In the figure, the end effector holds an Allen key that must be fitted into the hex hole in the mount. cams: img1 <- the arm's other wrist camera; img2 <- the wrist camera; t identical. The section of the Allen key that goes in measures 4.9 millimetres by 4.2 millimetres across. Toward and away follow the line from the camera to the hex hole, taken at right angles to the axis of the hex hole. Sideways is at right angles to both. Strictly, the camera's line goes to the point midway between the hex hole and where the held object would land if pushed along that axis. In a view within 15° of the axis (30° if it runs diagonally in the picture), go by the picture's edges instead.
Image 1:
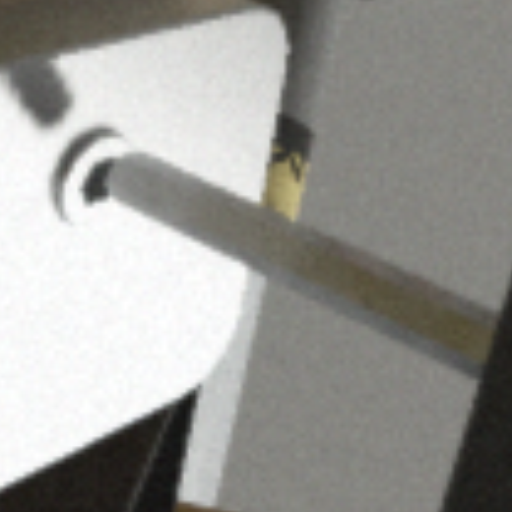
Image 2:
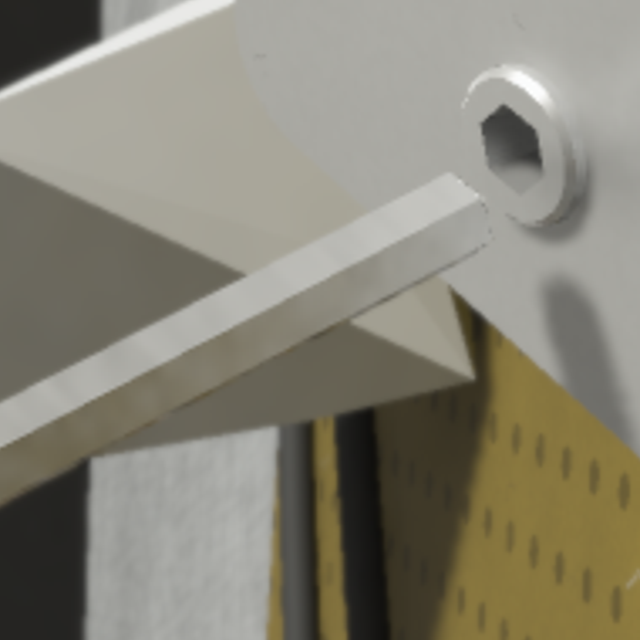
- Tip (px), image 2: (465, 212)
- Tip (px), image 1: (124, 174)
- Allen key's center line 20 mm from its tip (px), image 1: (299, 257)
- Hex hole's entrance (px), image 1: (99, 181)
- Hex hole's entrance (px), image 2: (512, 149)
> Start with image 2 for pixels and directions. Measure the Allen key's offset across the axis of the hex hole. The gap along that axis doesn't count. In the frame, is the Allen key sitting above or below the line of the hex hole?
Below
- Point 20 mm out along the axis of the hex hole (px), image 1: (271, 280)
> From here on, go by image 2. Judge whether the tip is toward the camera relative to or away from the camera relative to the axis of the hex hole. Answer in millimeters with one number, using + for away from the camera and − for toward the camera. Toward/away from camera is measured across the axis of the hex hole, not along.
1.3
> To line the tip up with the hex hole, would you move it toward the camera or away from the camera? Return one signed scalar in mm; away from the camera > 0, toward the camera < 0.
-1.3
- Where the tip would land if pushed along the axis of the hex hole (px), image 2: (513, 192)
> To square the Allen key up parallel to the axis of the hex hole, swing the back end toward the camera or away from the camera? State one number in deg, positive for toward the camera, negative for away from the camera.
2
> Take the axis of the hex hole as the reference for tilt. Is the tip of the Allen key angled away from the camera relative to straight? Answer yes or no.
no
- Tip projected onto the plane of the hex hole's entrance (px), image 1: (97, 159)
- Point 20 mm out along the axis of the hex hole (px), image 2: (209, 268)
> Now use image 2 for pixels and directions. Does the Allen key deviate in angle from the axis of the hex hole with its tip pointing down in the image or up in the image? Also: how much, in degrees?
5° up
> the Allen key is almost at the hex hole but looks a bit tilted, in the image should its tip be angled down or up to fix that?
its tip should be angled down.
